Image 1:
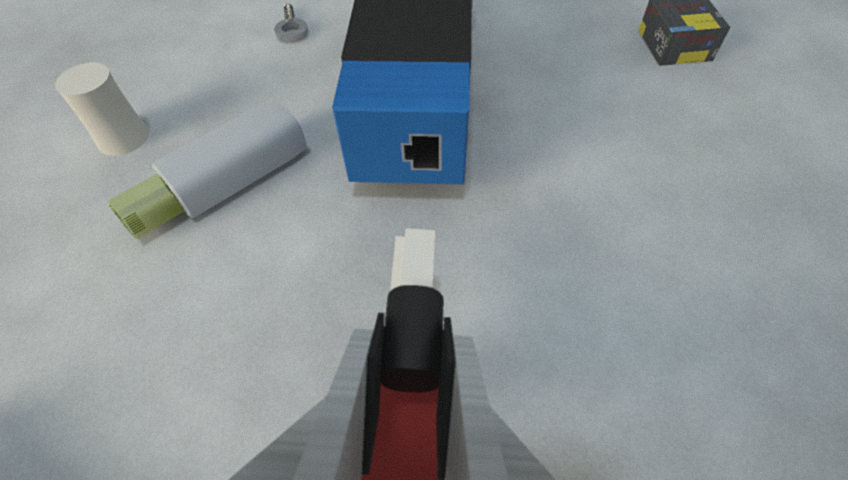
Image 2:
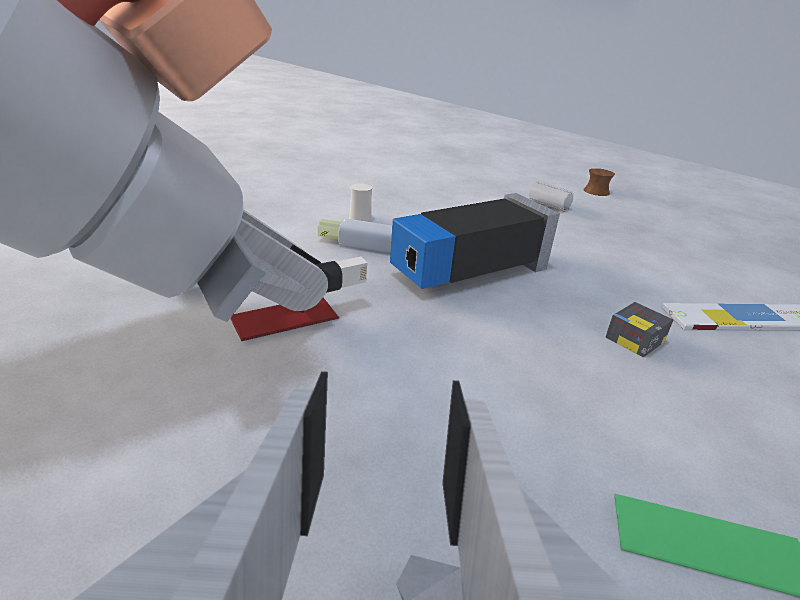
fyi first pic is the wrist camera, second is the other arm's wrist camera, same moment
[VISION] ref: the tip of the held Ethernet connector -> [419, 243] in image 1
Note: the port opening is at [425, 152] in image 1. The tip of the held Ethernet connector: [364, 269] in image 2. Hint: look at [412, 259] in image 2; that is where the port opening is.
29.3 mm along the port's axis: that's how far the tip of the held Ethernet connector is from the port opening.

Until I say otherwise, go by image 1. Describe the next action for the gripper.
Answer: Turn the held Ethernet connector 4 deg counterclockwise, as seen from its tail end. Then slide it straight in.
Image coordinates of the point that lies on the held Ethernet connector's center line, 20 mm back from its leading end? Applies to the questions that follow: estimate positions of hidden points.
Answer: [414, 321]
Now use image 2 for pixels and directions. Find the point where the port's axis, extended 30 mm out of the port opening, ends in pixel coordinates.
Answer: [362, 269]
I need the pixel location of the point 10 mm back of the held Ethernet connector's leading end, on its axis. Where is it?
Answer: [346, 273]
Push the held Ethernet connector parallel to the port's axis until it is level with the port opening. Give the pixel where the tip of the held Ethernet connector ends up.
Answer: [412, 258]
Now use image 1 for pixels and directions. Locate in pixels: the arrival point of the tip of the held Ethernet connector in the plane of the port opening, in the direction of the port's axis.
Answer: [425, 152]
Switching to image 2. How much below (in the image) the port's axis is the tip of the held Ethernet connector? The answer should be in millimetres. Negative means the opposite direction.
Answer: 0
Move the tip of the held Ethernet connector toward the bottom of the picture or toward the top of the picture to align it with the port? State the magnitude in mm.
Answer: 0 mm
